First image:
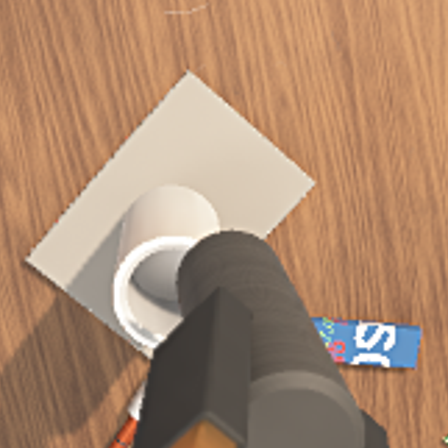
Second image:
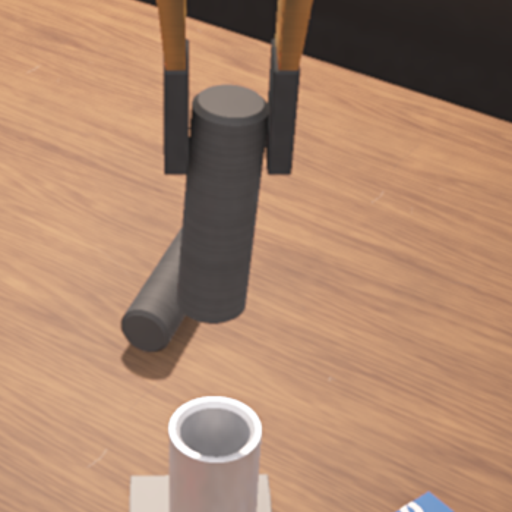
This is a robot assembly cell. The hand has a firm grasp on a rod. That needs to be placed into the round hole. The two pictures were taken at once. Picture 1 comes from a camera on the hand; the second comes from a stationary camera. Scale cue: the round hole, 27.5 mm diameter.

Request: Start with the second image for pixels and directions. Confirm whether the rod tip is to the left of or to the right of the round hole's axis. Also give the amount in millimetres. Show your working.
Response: Tip at (210, 305), round hole at (215, 428)
Gap along the axis ≈ 43.0 mm
Pushed straight in, it lands at (208, 389)
Its miss has a component of 7.6 px to the left
Scale that way ≈ 2.55 px/mm
Offset = 7.6 / 2.55 = 3.0 mm
So: 3.0 mm left
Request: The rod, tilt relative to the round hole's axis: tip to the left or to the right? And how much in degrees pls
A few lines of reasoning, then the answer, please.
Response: Tip at (210, 305)
50 mm back along its center line: (221, 194)
If it were straight, that would be at (213, 195)
The difference has a component of 8.4 px to the right
At about 2.81 px/mm, that's 8.4 / 2.81 = 3.0 mm
Its back end leans asin(3.0 / 50) = 3° that way, so its tip points to the left
So: 3° left
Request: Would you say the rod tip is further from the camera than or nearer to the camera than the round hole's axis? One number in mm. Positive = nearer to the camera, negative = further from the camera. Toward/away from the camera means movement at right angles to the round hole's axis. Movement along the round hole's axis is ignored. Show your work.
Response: The second image: tip at (210, 305), round hole at (215, 428)
The first image: tip at (229, 279), round hole at (173, 295)
Let g be the gap along the axis, d the offset away from the second image's camera, and s the offset to the right in the second image
s ≈ -3.0 mm
In the second image it looks 46.1 mm out along the axis: 0.72 g + 0.69 d = 46.1
In the first image it looks -3.3 mm out along the axis: 0.3 g - 0.65 d + 0.7 s = -3.3
Solving: g = 43.2 mm, d = 21.8 mm
So: -21.8
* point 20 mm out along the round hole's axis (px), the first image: (174, 317)
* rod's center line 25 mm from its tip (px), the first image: (241, 315)
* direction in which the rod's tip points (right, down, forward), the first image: [-0.16, -0.43, 0.89]
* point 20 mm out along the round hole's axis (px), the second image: (216, 389)
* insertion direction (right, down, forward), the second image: [0.00, 0.79, 0.62]
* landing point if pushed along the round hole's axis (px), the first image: (219, 236)
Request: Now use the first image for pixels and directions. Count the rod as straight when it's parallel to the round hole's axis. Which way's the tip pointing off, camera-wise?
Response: Toward the camera.
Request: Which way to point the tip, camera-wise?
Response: Away from the camera.
